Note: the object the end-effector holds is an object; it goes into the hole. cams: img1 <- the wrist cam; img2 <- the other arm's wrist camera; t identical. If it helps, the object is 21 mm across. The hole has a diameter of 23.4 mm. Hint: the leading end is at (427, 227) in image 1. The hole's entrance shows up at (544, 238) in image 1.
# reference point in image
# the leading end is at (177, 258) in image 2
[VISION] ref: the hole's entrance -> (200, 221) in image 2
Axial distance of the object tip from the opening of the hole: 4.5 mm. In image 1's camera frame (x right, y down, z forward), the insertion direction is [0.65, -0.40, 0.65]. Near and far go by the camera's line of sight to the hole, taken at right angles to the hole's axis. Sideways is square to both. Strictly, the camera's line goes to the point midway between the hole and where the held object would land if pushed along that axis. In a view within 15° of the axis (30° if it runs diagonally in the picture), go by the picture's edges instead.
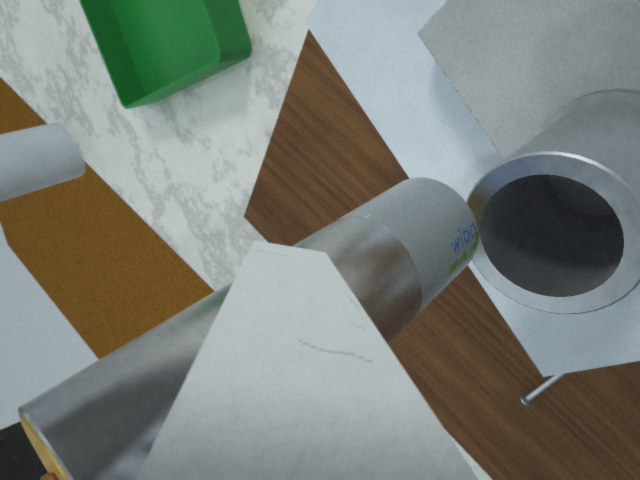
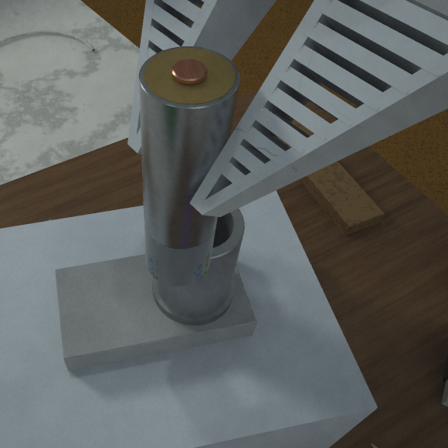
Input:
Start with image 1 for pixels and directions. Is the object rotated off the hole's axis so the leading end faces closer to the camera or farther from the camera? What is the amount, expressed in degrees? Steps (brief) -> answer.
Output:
Leading end at (427, 227)
50 mm back along its center line: (232, 377)
If it were straight, that would be at (232, 377)
The difference has a component of 0.0 px farther from the camera
At about 3.41 px/mm, that's 0.0 / 3.41 = 0.0 mm
Its back end leans asin(0.0 / 50) = 0° that way
Answer: 0°
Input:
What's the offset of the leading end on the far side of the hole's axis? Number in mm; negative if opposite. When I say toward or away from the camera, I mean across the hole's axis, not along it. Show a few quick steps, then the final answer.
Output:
Image 1: leading end at (427, 227), hole at (544, 238)
Image 2: leading end at (177, 258), hole at (200, 221)
Let g be the gap along the axis, d the offset away from image 1's camera, and s the offset downward in image 1
s ≈ -16.1 mm
In image 1 it looks 10.3 mm out along the axis: 0.48 g + 0.86 d + 0.17 s = 10.3
In image 2 it looks -12.7 mm out along the axis: 0.61 g - 0.65 d + 0.45 s = -12.7
Solving: g = 4.5 mm, d = 12.6 mm
Answer: 12.6
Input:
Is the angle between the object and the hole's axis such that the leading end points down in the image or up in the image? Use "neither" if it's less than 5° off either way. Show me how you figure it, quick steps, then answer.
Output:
Leading end at (427, 227)
50 mm back along its center line: (232, 377)
If it were straight, that would be at (232, 377)
The difference has a component of 0.0 px down in the image
At about 7.95 px/mm, that's 0.0 / 7.95 = 0.0 mm
Its back end leans asin(0.0 / 50) = 0° that way
Answer: neither
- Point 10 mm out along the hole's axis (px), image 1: (525, 262)
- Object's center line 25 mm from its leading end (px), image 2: (180, 210)
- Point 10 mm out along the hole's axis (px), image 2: (202, 203)
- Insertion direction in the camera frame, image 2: [0.01, 0.59, 0.81]
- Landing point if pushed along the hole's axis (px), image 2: (177, 266)
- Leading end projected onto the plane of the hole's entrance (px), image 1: (438, 219)
